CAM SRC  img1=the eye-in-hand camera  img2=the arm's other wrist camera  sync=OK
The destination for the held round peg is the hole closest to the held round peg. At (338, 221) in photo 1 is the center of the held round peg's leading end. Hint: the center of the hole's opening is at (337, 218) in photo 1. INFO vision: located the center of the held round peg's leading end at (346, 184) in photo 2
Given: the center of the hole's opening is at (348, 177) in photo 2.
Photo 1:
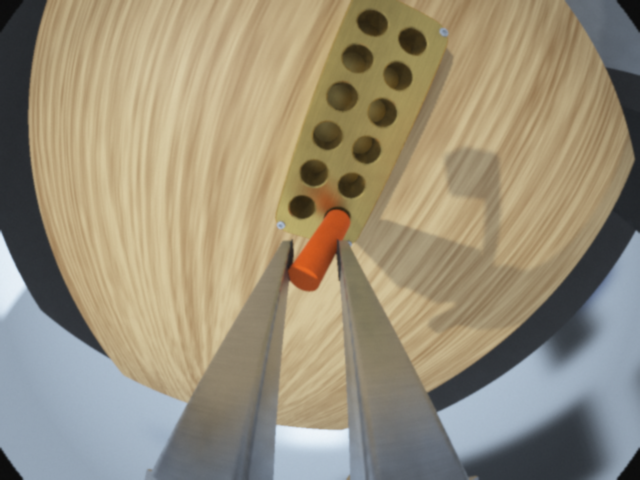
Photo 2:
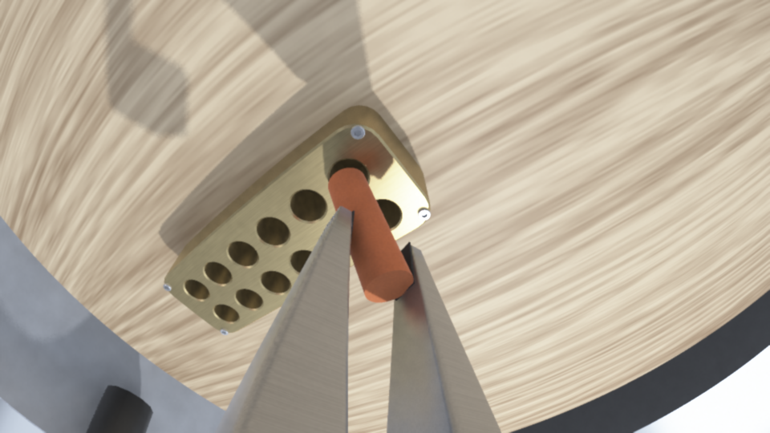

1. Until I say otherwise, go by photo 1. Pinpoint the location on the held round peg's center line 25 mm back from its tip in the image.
(324, 244)

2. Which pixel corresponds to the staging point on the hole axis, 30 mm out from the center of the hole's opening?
(341, 246)

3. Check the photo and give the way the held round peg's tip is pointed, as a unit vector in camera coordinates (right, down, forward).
[0.35, -0.56, 0.75]

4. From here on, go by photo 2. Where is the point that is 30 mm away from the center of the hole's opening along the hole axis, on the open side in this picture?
(341, 217)

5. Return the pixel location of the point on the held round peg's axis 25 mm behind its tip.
(363, 225)

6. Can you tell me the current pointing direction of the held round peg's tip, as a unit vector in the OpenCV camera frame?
[-0.31, -0.67, 0.67]

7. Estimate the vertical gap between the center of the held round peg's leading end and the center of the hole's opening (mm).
4

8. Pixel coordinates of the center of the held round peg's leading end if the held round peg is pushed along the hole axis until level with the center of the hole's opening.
(347, 179)

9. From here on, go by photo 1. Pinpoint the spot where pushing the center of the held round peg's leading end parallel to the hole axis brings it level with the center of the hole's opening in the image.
(337, 217)

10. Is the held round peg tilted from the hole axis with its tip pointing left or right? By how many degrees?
20.8° right

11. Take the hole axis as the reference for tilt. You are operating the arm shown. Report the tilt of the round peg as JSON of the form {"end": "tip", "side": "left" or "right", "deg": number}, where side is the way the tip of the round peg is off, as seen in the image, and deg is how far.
{"end": "tip", "side": "right", "deg": 20.8}

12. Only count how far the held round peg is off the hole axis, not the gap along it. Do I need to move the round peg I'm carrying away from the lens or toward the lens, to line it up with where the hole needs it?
I need to move it away from the lens.

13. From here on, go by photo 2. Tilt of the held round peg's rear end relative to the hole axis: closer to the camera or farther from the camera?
Farther
